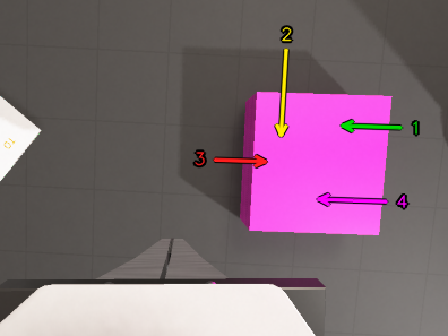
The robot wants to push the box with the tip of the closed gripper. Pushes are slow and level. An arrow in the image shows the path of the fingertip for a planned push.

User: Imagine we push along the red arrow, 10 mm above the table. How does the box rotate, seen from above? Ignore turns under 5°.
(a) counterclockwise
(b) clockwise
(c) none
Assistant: c

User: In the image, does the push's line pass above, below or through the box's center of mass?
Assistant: Through it

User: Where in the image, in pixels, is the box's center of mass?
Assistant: (307, 163)

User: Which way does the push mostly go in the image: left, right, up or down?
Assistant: right

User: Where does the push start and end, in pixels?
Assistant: From (215, 159) to (264, 161)
